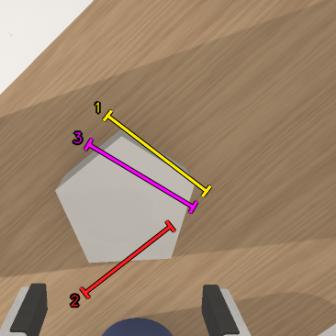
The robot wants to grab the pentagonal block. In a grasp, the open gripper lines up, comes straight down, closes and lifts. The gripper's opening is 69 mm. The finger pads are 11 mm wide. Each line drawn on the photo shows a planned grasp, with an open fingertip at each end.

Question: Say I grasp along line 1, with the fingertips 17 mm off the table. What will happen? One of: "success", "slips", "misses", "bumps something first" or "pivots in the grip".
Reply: success
